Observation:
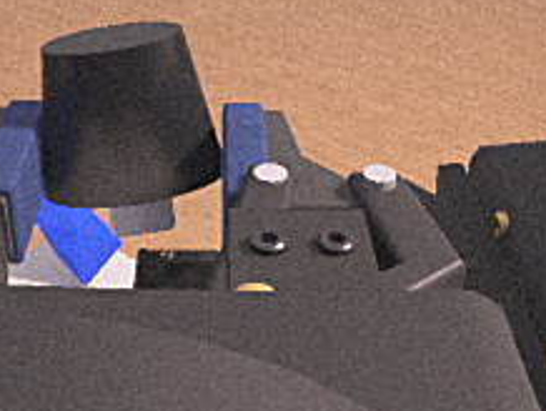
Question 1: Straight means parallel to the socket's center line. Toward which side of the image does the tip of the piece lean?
Right
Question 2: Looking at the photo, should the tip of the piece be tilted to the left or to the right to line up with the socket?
To the left.
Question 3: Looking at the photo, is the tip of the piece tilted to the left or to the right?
To the right.
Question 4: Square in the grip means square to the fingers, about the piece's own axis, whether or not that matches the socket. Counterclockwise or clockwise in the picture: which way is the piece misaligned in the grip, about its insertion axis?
counterclockwise
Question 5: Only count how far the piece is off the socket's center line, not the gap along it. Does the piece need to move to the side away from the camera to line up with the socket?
No
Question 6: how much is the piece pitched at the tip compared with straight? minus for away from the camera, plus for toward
-2°
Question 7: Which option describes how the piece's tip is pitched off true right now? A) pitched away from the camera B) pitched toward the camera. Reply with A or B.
A
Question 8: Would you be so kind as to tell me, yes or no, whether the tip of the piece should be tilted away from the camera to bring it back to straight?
No
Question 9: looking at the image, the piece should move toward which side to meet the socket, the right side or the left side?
the right side
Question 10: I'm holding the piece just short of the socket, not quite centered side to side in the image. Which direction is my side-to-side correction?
Rightward.
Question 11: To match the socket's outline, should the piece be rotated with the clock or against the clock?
with
